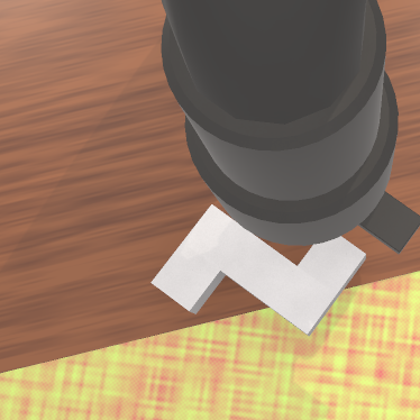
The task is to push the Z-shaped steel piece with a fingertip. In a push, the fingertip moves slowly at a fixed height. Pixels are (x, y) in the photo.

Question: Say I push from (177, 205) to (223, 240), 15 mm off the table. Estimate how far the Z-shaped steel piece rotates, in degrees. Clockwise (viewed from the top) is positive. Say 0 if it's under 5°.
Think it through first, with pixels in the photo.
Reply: In the photo, it goes mostly right.
The center of mass is at (260, 270).
The push's line passes through the center of mass.
Pushing right, through the center of mass, slides it with almost no turn.
Answer: 0
